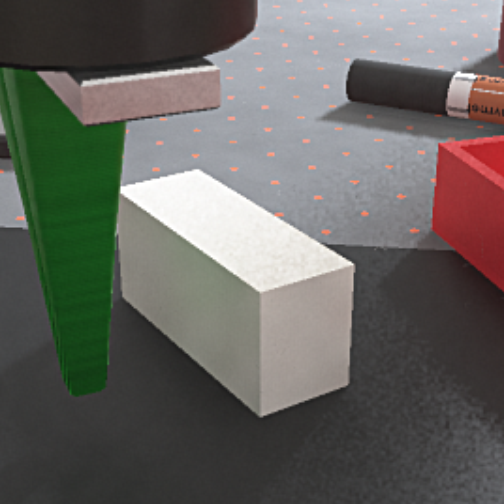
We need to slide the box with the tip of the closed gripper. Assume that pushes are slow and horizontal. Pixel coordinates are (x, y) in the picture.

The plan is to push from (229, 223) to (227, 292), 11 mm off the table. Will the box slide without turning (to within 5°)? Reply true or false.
false
